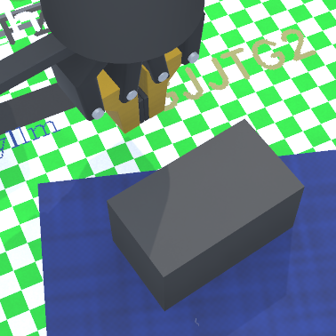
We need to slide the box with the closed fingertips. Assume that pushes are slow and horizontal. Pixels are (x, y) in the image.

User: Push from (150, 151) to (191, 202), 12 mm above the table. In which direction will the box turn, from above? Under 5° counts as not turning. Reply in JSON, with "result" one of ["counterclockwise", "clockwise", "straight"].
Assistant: {"result": "straight"}
